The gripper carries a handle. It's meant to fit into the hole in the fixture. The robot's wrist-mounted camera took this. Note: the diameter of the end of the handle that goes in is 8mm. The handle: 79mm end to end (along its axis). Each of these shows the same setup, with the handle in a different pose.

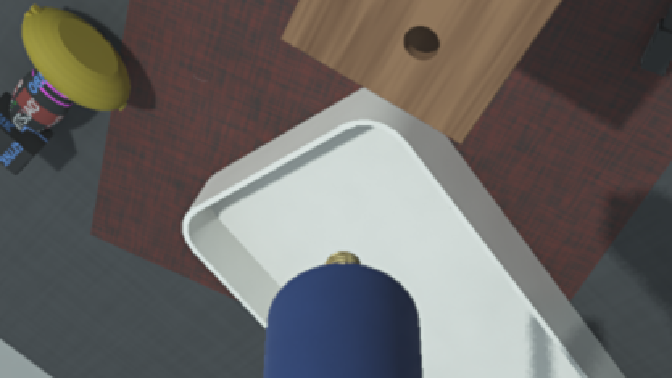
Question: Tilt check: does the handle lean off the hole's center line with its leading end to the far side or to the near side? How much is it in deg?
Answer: Far side, 13 degrees
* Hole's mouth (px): (421, 43)
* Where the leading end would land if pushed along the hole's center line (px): (411, 114)
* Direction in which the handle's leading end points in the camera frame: [0.00, -0.61, 0.79]

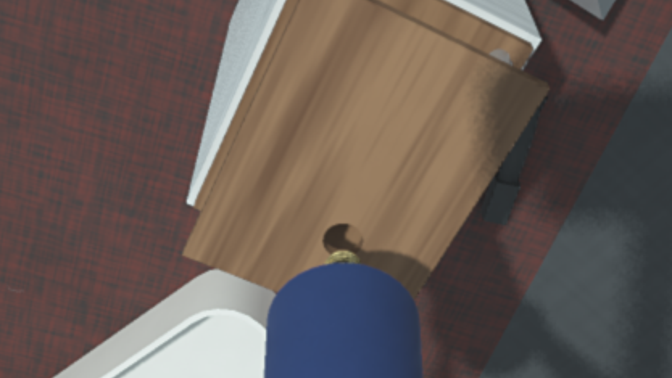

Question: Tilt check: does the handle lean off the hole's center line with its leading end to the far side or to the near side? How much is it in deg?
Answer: 0 degrees
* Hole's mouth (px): (342, 240)
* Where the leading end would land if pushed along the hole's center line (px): (343, 241)
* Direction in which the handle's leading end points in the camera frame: [0.00, -0.61, 0.79]

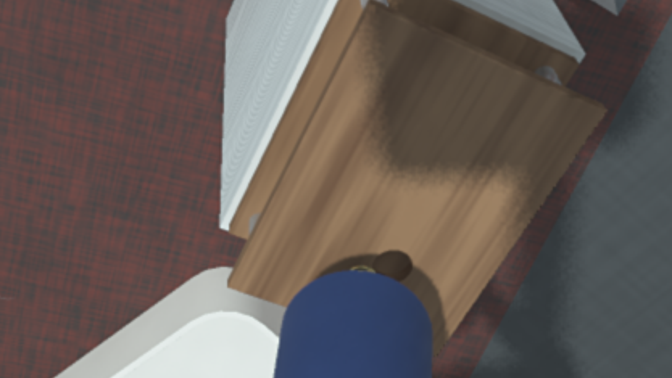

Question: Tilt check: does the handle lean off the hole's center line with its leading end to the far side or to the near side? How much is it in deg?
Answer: Far side, 7 degrees
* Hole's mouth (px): (392, 266)
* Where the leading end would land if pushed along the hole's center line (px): (360, 274)
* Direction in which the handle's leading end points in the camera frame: [0.06, -0.56, 0.83]

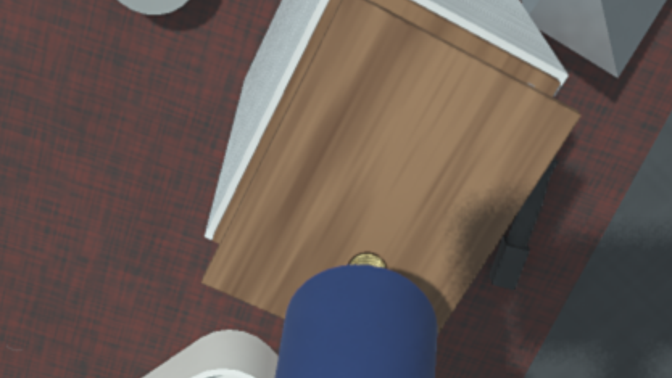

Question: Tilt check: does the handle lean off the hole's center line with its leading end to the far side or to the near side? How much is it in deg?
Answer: Near side, 5 degrees
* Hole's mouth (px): (366, 270)
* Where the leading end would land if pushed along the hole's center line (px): (367, 264)
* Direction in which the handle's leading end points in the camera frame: [0.08, -0.60, 0.80]

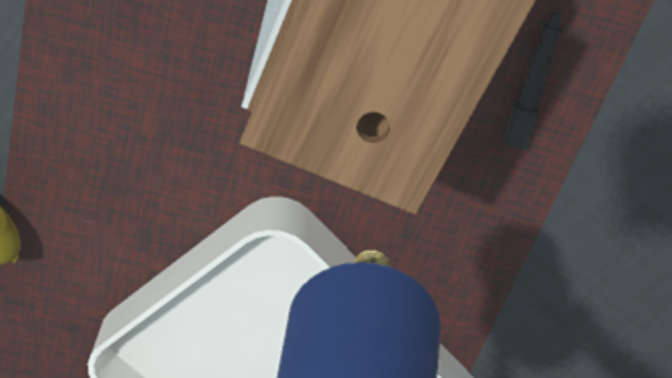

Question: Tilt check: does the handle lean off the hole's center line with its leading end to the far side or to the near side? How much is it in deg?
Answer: 0 degrees
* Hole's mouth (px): (373, 127)
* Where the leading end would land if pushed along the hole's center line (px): (373, 128)
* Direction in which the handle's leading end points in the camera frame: [0.09, -0.61, 0.78]

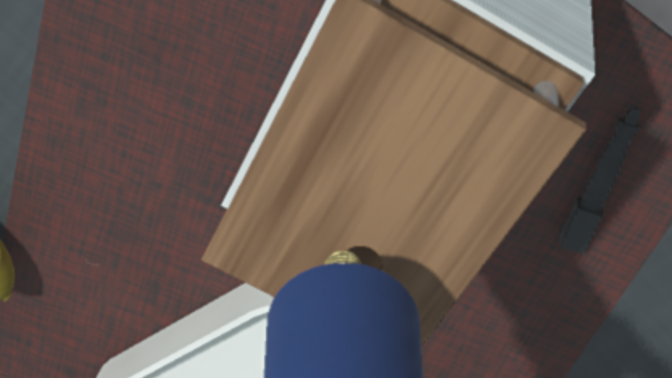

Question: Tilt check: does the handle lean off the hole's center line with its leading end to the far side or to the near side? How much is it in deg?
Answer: Far side, 2 degrees
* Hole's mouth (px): (361, 263)
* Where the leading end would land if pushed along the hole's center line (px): (344, 261)
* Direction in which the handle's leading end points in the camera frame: [0.00, -0.61, 0.79]

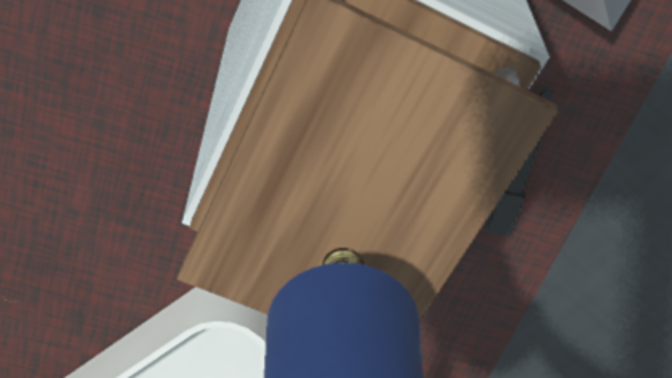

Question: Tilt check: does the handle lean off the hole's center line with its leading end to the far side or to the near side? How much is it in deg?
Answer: 0 degrees
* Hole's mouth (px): (343, 265)
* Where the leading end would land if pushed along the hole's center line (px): (343, 265)
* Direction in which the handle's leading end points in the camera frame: [0.00, -0.61, 0.79]

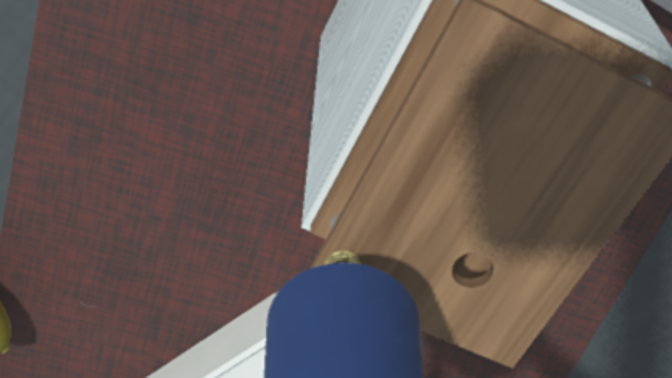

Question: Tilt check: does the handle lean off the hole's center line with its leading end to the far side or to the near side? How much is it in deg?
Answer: Near side, 1 degree
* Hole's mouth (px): (472, 270)
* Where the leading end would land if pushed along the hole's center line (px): (343, 265)
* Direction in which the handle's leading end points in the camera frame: [0.00, -0.61, 0.79]
